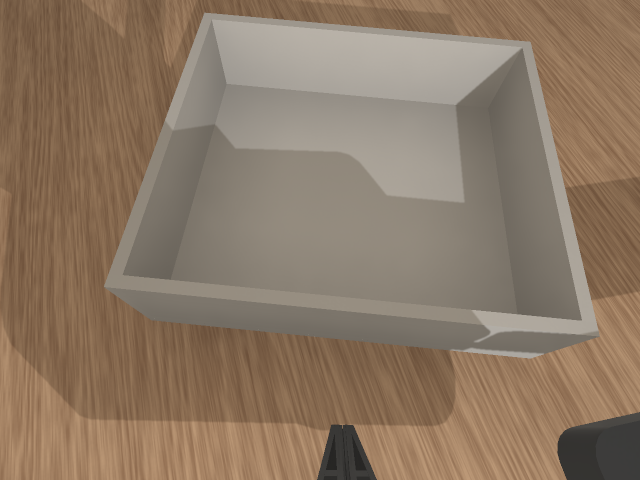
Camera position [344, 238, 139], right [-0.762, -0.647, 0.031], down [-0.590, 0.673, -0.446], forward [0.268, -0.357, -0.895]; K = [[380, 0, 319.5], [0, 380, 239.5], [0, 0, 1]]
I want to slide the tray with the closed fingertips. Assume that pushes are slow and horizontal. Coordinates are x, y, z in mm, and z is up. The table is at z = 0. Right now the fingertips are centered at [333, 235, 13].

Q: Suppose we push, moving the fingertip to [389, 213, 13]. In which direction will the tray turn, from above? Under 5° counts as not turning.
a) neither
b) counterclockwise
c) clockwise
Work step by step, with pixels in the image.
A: The push goes from [340, 446] to [256, 276].
In the image, it goes mostly up.
The center of mass is at [352, 180].
The push's line passes left of the center of mass.
Pushing up, left of the center of mass, turns it clockwise.
Answer: c

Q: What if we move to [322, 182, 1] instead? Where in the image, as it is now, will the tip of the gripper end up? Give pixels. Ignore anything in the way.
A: [454, 341]
